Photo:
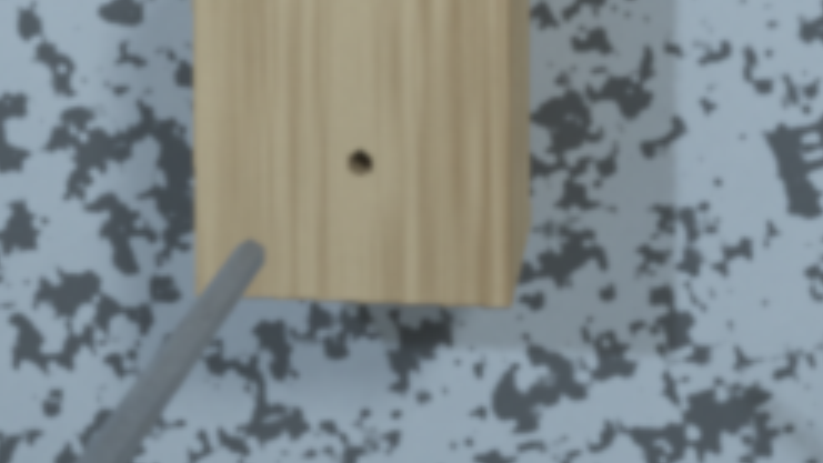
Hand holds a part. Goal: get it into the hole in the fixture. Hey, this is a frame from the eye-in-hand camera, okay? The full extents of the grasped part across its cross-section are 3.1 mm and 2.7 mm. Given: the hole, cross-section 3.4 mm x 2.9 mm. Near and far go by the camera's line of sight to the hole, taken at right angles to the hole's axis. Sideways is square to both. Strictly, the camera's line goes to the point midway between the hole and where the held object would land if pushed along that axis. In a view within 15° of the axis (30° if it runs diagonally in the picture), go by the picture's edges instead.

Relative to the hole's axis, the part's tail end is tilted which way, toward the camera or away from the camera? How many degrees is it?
1° toward

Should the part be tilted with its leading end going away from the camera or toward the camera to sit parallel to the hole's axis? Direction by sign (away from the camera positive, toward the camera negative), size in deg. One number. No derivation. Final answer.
-1

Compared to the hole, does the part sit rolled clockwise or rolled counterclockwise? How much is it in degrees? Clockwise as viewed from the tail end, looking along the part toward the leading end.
Unclear from this view: probably between 22° clockwise and 9° counterclockwise. A closer look or another angle would help.

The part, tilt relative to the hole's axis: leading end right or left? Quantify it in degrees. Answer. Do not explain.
1° right

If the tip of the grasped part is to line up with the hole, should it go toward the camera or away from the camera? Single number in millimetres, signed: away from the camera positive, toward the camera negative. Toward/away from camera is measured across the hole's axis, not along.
2.8

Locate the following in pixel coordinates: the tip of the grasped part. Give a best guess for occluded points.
(251, 253)

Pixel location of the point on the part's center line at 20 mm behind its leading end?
(188, 342)

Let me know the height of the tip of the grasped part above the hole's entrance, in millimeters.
39.5

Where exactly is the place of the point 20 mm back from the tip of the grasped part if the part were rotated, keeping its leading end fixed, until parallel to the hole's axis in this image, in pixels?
(188, 349)

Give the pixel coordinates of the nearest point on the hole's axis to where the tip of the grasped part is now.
(279, 305)

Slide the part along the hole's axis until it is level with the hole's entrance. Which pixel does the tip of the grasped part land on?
(337, 123)
